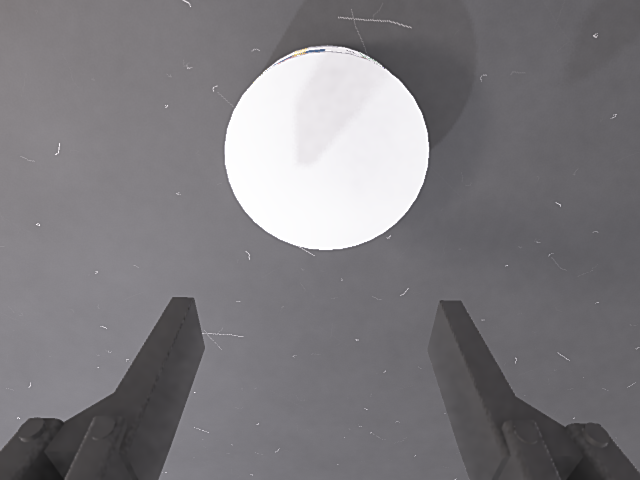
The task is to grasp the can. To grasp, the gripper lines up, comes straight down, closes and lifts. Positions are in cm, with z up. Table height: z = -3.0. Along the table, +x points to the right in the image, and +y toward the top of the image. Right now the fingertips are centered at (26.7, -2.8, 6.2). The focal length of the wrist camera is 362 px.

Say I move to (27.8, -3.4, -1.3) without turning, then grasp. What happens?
It slips out as the fingers close.

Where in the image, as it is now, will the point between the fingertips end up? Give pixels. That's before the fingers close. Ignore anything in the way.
(338, 228)

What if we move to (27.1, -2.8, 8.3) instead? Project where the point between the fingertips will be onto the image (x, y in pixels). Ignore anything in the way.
(329, 378)

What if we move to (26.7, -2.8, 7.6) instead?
(316, 359)
